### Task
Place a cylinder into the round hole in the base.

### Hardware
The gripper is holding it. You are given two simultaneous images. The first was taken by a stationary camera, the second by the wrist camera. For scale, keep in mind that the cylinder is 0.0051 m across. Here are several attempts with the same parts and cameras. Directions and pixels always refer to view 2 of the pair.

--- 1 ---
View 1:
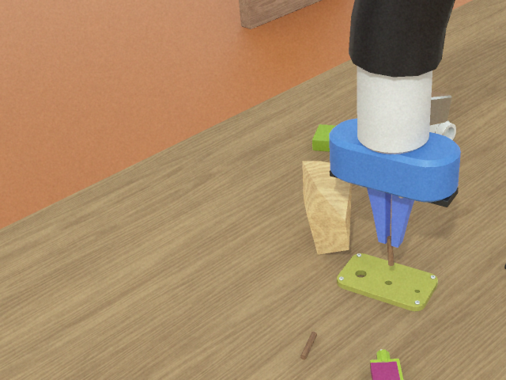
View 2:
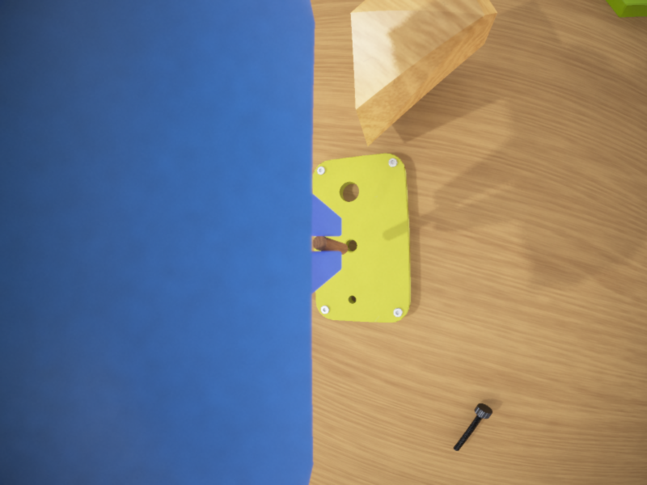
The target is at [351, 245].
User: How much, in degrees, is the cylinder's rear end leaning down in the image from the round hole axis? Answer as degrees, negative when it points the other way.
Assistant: -5
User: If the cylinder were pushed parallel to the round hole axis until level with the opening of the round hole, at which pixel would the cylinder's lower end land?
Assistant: [354, 248]
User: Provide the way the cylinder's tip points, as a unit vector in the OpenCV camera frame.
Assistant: [0.33, 0.09, 0.94]

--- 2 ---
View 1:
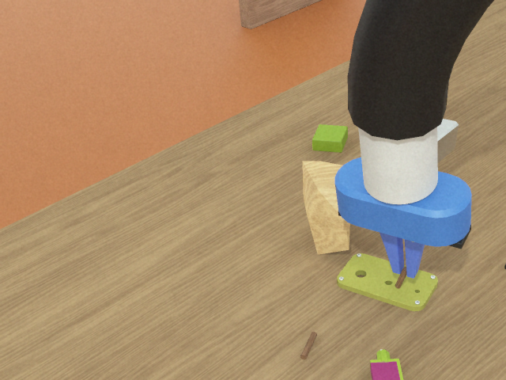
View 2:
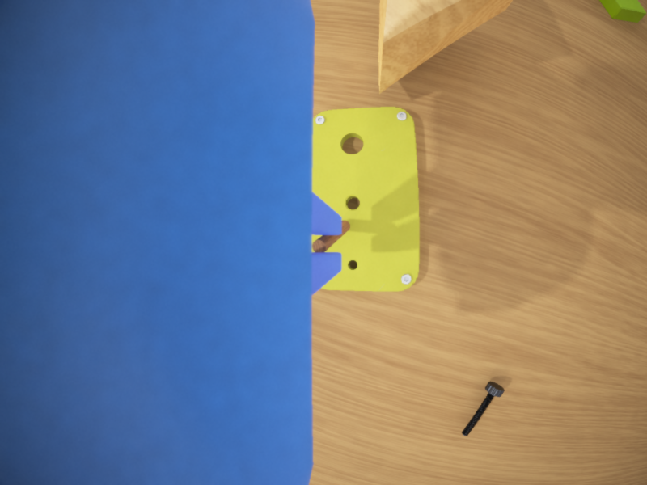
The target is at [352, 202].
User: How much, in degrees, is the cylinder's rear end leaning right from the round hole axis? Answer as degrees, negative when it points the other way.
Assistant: -10
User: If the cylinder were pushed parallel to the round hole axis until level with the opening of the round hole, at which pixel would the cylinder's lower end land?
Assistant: [345, 226]
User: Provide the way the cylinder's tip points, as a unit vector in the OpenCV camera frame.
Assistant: [0.37, -0.31, 0.88]

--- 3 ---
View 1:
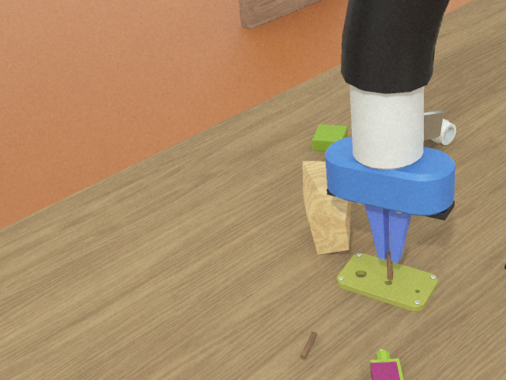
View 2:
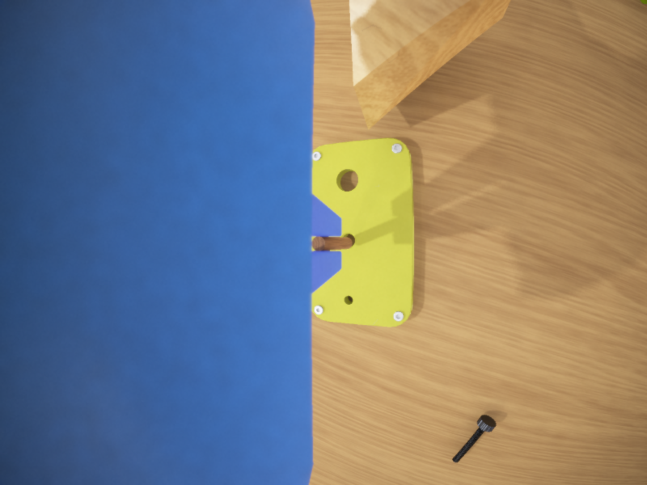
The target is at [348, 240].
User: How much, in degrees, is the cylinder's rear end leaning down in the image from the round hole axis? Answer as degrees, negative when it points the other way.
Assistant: -2
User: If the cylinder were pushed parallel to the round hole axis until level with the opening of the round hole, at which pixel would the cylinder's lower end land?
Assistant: [350, 242]
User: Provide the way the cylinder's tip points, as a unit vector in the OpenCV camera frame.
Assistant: [0.42, 0.00, 0.91]

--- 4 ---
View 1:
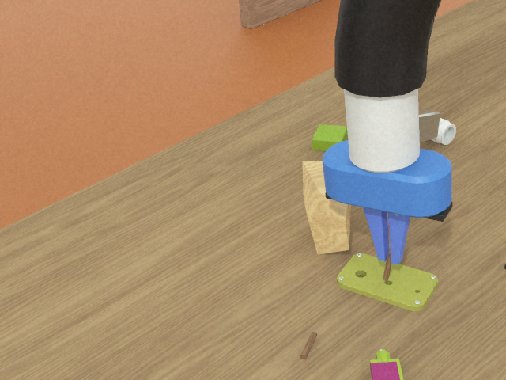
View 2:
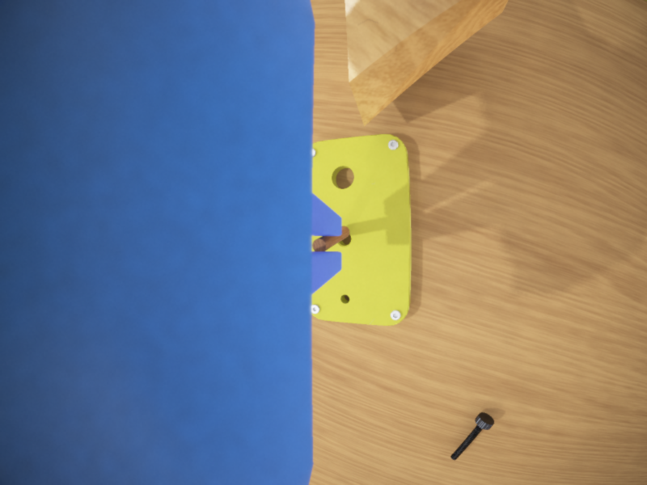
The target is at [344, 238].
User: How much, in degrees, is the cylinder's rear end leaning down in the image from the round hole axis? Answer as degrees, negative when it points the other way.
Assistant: +8
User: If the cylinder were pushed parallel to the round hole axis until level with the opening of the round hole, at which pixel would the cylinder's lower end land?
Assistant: [345, 231]
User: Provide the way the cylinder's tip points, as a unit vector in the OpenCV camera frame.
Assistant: [0.36, -0.21, 0.91]

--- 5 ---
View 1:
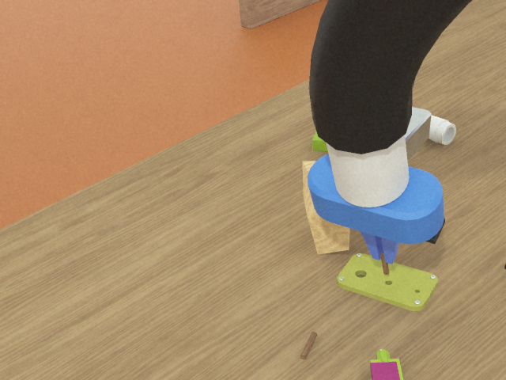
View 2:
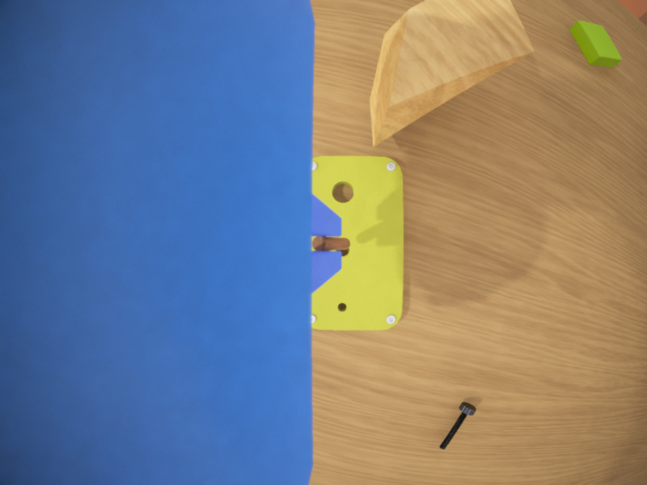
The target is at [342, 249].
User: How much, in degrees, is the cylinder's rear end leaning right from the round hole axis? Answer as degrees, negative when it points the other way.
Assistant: -18
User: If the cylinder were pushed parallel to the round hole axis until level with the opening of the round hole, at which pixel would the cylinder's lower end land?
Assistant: [344, 244]
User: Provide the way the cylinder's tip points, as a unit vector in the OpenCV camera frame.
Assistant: [0.38, 0.01, 0.93]
